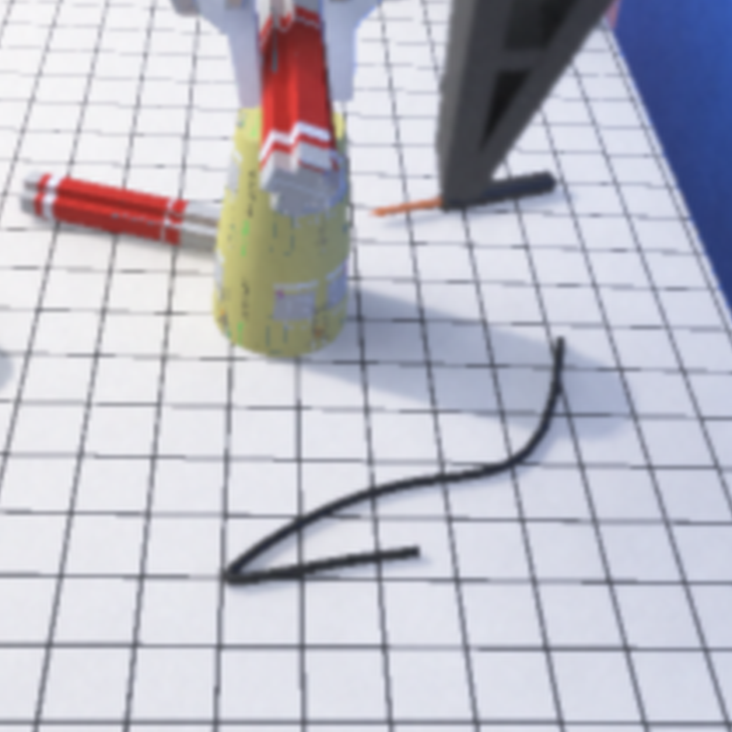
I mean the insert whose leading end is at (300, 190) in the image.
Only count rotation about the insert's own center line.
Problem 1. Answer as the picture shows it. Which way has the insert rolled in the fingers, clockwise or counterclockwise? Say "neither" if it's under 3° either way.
clockwise
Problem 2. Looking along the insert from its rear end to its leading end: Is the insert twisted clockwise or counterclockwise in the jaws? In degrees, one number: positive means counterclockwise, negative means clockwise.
29
